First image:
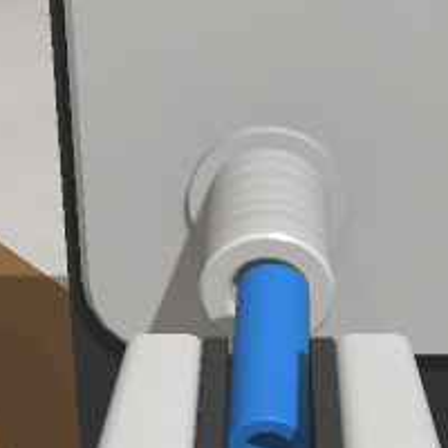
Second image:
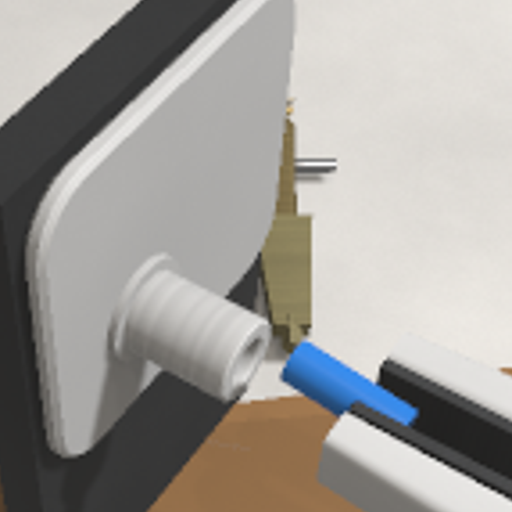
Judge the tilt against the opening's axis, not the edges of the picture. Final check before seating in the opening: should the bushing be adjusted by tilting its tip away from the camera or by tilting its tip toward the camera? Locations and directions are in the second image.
It should be adjusted by tilting its tip 4° away from the camera.

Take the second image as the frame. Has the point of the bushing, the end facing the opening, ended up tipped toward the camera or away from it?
Toward the camera

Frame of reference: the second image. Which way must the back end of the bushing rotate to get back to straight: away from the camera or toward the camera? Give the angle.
Toward the camera, 4°

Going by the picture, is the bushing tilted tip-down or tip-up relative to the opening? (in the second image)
tip-up

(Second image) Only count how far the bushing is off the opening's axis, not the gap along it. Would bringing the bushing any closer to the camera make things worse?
Yes

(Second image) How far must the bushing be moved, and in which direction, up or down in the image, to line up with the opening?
3.4 mm down

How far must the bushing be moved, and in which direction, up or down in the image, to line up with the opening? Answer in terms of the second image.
3.4 mm down

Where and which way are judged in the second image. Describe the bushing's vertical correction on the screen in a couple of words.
Move it down
